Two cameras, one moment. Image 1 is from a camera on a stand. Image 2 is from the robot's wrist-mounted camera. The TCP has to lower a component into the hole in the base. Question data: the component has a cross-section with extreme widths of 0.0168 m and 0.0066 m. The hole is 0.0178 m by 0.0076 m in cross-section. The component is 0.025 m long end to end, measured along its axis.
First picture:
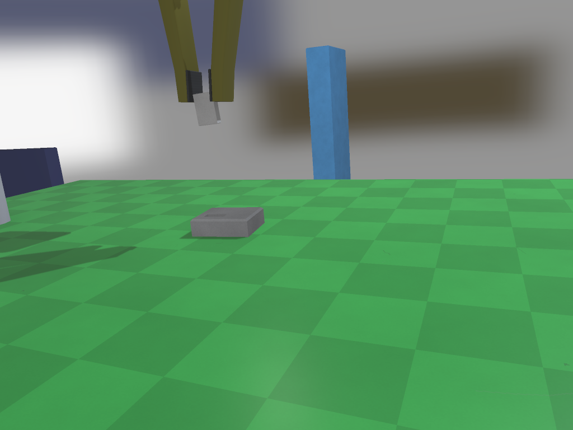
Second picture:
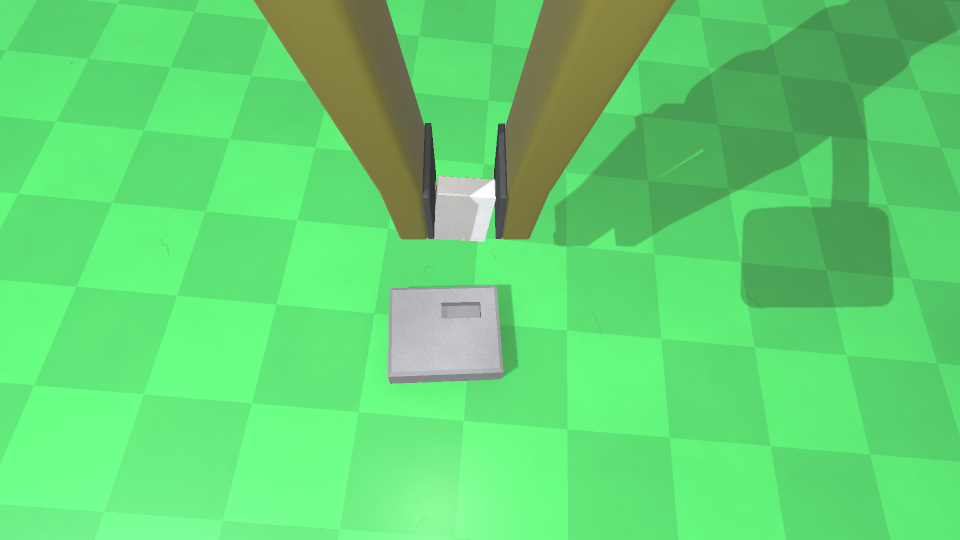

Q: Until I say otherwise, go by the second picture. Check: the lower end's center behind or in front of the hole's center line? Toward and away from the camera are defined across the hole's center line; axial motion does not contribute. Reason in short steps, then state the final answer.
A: The second picture: lower end at (458, 232), hole at (461, 310)
The first picture: lower end at (210, 124), hole at (215, 215)
Let g be the gap along the axis, d the offset away from the second picture's camera, and s the offset to the right in the second picture
s ≈ -4.1 mm
In the second picture it looks 24.9 mm out along the axis: 0.36 g + 0.93 d + 0.02 s = 24.9
In the first picture it looks 72.3 mm out along the axis: 0.97 g - 0.2 d + 0.13 s = 72.3
Solving: g = 74.7 mm, d = -2.0 mm
Answer: in front

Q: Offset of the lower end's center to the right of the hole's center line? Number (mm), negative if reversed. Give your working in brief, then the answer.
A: Lower end at (458, 232), hole at (461, 310)
Gap along the axis ≈ 74.6 mm
Pushed straight in, it lands at (451, 312)
Its miss has a component of 9.0 px to the left
Scale that way ≈ 2.21 px/mm
Offset = 9.0 / 2.21 = 4.1 mm
Answer: -4.1
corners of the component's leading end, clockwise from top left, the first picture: (198, 126), (202, 125), (221, 122), (217, 123)
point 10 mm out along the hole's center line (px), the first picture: (214, 203)
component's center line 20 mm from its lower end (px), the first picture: (205, 98)
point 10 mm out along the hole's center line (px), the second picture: (462, 301)
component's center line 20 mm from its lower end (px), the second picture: (464, 195)
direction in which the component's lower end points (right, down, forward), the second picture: [-0.13, 0.46, 0.88]
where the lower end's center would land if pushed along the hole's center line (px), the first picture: (220, 215)

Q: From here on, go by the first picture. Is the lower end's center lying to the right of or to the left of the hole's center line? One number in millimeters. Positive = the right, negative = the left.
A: 4.3

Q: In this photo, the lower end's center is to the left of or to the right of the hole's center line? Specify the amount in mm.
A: right, 4.3 mm

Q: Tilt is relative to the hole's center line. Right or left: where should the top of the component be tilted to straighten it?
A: right
